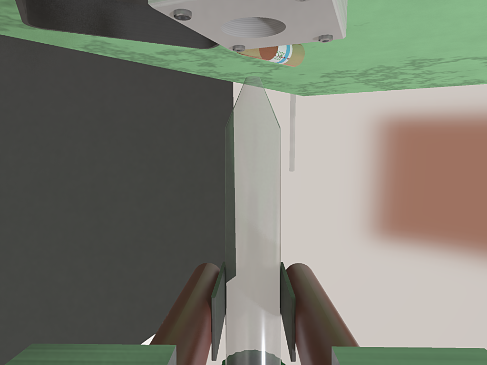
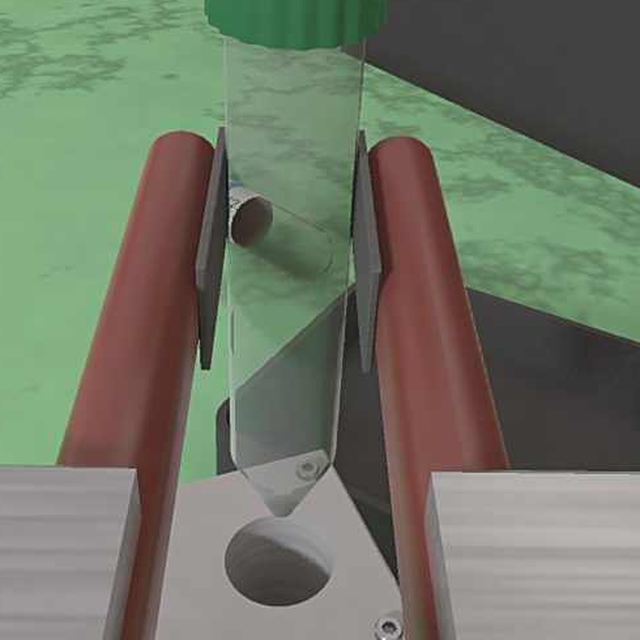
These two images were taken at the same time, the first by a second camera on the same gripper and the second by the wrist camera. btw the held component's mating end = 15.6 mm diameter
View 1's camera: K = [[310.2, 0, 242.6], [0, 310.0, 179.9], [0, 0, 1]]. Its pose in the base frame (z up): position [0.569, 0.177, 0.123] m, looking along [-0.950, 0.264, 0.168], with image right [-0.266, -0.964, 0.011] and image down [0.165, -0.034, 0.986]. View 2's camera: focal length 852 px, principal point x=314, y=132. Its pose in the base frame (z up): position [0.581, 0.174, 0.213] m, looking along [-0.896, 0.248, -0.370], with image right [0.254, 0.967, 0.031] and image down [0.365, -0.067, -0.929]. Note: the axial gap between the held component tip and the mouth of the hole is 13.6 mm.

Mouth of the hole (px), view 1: x=253, y=28
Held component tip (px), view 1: x=252, y=78
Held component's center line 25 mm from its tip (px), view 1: x=252, y=168
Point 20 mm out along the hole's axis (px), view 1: x=253, y=102
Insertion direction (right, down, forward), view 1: [-0.01, -0.99, -0.17]
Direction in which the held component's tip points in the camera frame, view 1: [0.00, -1.00, -0.03]
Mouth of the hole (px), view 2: x=279, y=558
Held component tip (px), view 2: x=281, y=506
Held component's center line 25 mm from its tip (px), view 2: x=284, y=391
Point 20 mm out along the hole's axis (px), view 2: x=281, y=462
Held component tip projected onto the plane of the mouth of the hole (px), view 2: x=280, y=570
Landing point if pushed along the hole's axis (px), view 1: x=252, y=25

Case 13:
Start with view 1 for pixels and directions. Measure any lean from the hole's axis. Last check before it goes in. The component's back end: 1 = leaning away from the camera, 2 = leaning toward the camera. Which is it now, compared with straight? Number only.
2

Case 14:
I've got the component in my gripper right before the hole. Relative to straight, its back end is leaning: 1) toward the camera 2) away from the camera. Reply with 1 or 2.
1

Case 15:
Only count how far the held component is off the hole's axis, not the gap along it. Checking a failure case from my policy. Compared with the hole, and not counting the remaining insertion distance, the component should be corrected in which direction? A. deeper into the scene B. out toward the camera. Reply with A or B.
A

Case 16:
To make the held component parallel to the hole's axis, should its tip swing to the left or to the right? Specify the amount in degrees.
0.2° left
